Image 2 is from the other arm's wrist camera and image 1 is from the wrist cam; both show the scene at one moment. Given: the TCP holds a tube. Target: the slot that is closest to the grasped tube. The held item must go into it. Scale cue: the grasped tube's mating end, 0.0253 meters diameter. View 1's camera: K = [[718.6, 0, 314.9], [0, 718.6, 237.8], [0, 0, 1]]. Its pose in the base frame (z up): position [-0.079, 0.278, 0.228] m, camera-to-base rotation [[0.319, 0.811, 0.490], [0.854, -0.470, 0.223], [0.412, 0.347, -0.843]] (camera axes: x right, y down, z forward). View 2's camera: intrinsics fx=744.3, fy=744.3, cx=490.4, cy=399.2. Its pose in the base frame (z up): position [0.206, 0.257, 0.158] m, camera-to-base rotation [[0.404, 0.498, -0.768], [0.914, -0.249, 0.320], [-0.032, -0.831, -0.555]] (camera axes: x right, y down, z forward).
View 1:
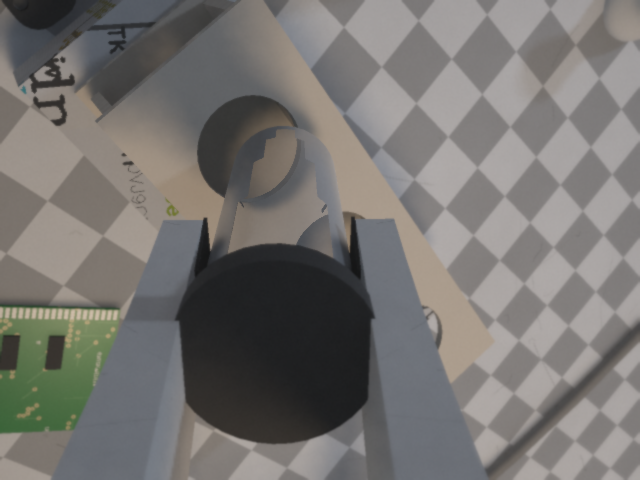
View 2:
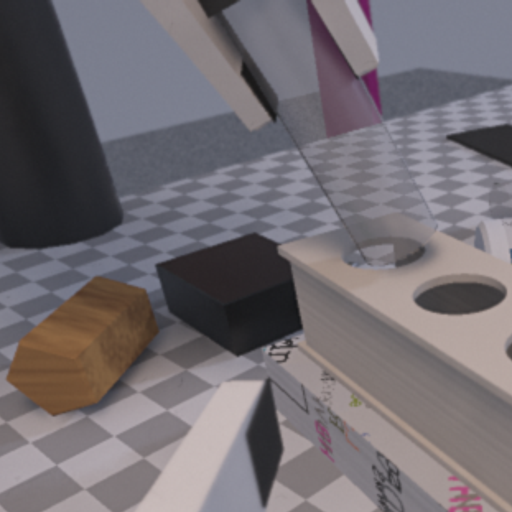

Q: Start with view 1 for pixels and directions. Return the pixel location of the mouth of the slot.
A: [250, 150]
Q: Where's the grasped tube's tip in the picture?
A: [284, 175]
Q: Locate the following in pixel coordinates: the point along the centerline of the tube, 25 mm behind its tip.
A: [282, 211]
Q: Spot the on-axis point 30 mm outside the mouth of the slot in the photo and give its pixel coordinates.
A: [298, 185]
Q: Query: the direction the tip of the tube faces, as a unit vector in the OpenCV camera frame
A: [-0.03, -0.39, 0.92]
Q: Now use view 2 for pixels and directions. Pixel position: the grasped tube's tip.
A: [402, 244]
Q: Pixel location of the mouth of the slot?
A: [383, 252]
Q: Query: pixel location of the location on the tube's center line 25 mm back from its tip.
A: [361, 172]
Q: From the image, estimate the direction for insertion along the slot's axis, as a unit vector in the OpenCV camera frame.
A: [0.03, 0.83, 0.56]
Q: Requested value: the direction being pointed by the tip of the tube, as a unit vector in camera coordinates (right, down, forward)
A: [0.42, 0.74, 0.54]
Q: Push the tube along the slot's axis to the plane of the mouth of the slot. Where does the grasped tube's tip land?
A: [404, 258]
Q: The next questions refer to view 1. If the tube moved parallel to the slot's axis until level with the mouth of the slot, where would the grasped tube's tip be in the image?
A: [277, 170]
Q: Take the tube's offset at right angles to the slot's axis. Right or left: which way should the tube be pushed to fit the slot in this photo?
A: It should be pushed to the left.
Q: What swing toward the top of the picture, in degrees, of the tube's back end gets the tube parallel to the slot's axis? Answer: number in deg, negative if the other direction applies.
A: 1
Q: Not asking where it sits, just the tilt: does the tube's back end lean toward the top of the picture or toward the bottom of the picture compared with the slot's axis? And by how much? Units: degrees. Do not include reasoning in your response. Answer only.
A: Down, 1 degree
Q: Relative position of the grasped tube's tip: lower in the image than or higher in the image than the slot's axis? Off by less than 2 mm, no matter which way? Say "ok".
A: Lower
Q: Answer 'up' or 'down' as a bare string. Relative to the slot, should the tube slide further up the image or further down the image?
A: up
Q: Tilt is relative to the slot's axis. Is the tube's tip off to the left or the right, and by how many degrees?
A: The right, 23°
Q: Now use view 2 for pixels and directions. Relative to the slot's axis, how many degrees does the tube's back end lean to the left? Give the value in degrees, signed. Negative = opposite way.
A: 23
